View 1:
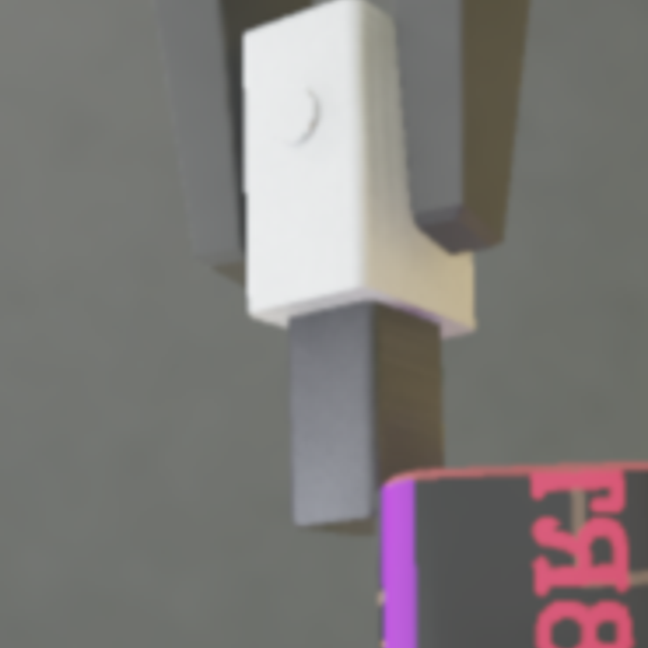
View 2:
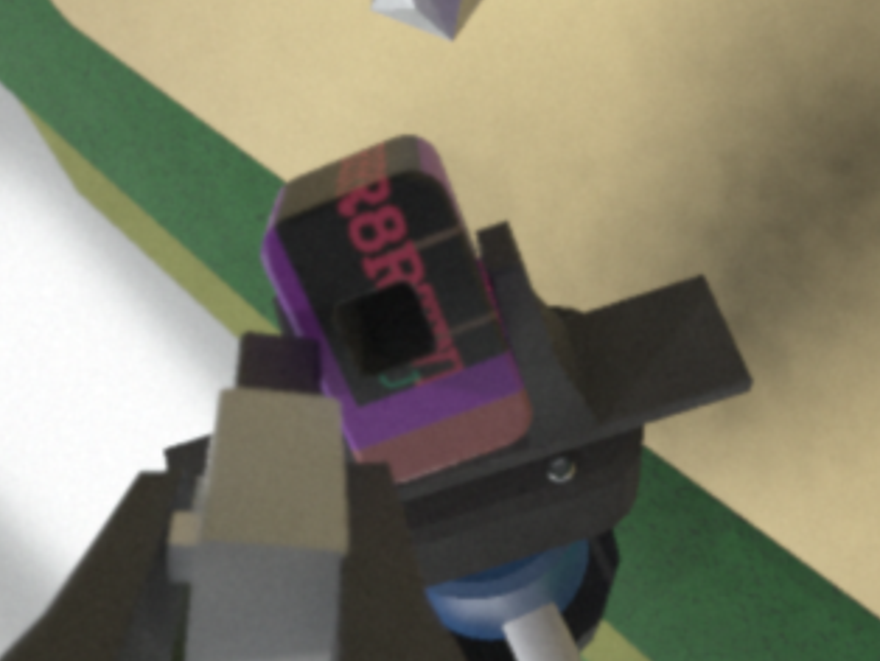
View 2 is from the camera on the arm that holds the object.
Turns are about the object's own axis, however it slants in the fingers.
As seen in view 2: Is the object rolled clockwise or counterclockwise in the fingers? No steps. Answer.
clockwise
